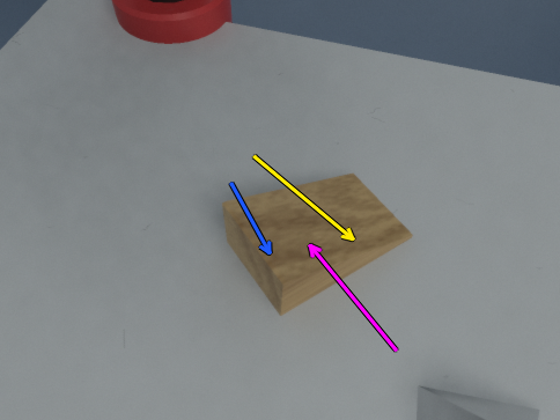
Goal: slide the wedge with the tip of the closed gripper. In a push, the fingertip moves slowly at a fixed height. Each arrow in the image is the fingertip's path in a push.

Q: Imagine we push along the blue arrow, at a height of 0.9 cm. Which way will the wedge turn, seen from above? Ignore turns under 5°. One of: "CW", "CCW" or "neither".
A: CCW
